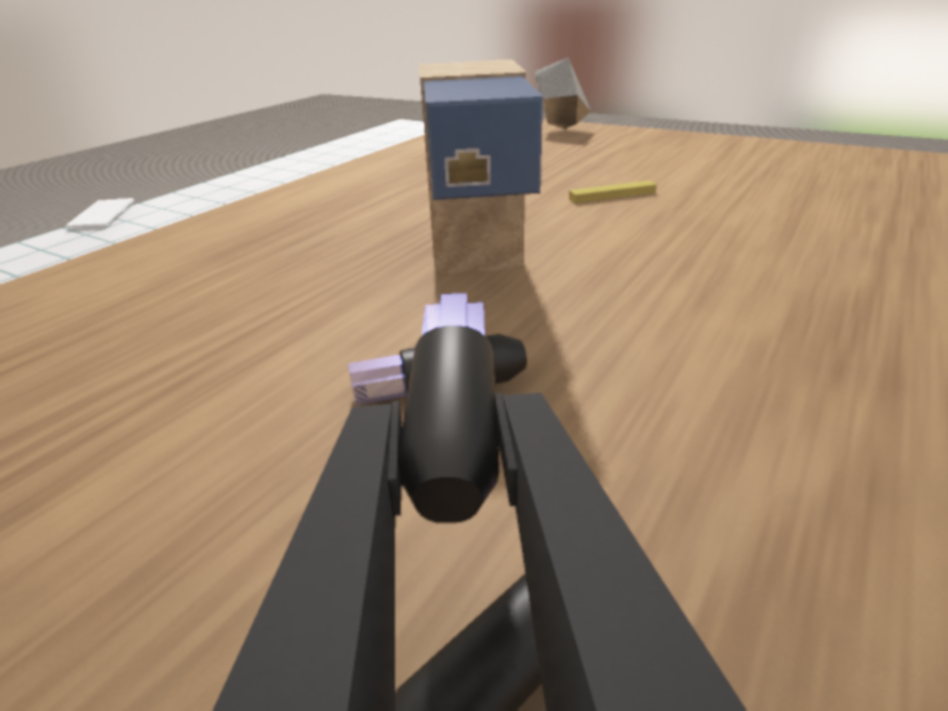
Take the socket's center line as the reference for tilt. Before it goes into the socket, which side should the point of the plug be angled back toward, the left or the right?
It should be angled back toward the left.

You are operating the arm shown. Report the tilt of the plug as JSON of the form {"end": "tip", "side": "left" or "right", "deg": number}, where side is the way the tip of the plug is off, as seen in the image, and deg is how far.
{"end": "tip", "side": "right", "deg": 4}

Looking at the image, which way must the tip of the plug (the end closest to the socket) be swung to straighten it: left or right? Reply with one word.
left

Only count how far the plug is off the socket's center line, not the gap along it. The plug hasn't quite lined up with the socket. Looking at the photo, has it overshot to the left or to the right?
It has overshot to the left.

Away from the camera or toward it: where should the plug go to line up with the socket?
Toward it
